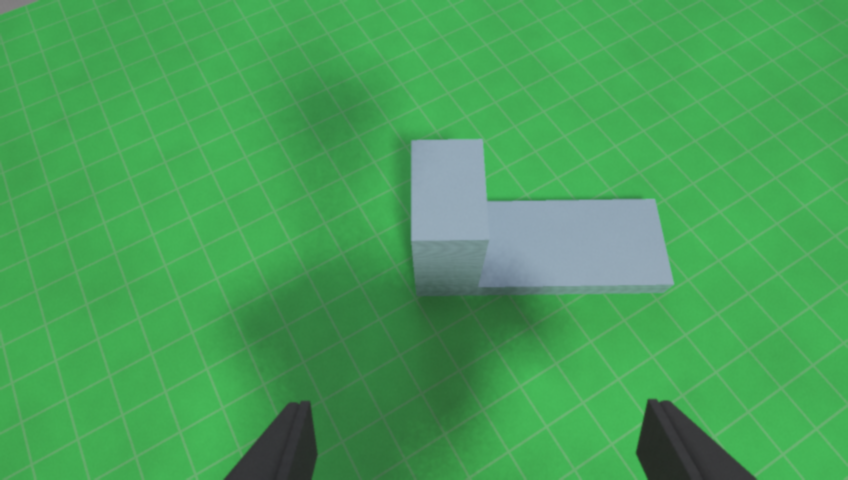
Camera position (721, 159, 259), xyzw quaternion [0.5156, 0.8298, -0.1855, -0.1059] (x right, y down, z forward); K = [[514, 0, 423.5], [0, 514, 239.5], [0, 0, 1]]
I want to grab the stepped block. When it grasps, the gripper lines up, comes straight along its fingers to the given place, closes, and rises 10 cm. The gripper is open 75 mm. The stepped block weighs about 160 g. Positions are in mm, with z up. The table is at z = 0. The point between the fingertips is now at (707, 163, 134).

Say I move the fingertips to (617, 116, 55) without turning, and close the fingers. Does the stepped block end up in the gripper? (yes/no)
yes

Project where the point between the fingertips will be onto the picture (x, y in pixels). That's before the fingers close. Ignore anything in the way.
(447, 202)

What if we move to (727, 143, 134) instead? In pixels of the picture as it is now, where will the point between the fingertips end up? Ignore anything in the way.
(359, 467)

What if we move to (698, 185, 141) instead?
(588, 432)
